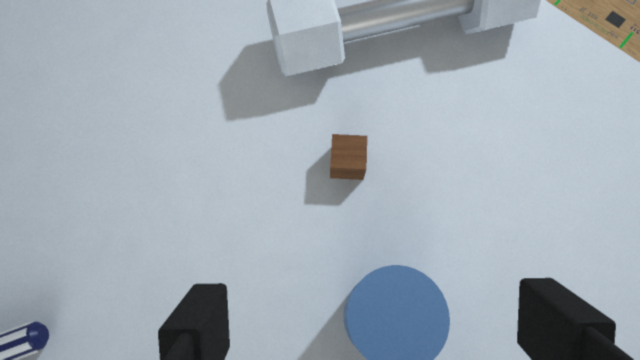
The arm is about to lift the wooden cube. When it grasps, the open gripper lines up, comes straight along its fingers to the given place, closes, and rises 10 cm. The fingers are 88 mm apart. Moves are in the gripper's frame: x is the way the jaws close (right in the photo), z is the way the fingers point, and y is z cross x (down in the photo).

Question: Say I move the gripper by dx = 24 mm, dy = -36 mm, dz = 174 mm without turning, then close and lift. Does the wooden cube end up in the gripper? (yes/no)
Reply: yes
